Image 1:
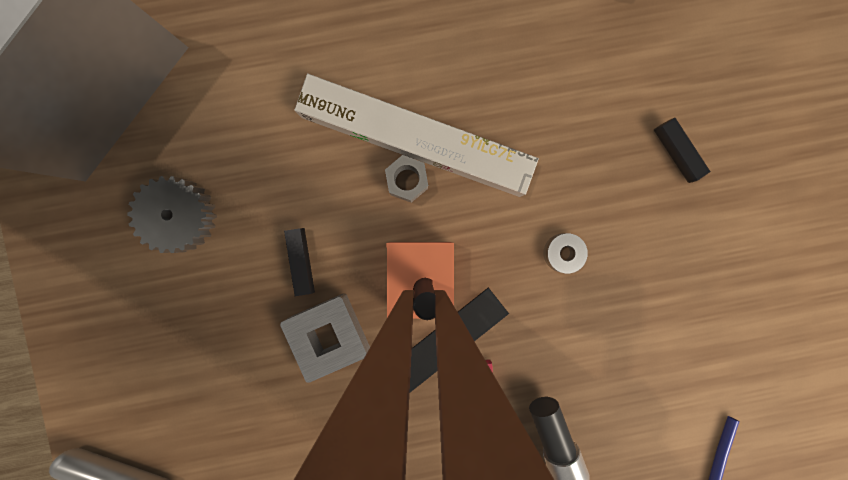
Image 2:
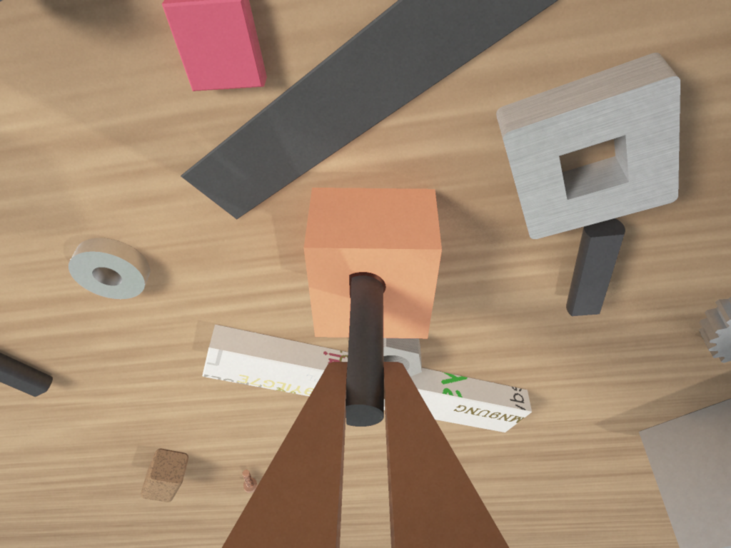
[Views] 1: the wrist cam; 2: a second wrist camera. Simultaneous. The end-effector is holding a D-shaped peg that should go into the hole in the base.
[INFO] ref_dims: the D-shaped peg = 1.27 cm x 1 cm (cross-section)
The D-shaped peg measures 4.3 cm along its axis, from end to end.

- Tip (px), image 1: (425,288)
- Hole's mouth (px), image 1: (425,289)
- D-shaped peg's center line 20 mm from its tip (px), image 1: (425,295)
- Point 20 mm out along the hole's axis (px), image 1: (425,296)
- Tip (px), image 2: (363,288)
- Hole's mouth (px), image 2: (363,286)
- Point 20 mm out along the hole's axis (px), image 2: (361,339)
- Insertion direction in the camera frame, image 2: [0.02, -0.75, 0.66]
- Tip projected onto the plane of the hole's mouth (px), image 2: (363,288)
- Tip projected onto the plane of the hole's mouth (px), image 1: (425,288)
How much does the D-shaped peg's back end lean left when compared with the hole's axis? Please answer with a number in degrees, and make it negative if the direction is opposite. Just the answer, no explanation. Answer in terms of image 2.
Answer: 0.0
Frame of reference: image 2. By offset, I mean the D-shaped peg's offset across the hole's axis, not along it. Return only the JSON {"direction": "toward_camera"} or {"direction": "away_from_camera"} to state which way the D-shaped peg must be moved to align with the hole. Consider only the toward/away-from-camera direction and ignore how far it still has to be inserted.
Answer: {"direction": "toward_camera"}
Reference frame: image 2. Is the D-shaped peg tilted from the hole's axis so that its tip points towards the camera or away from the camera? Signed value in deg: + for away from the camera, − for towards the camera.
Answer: 0.0
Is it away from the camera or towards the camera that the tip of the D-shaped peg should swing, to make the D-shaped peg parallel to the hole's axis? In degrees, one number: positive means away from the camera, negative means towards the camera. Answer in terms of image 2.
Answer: 0.0
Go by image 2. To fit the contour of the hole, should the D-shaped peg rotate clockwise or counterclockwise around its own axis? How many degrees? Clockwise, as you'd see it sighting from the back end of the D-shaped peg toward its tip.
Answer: 0.0 degrees
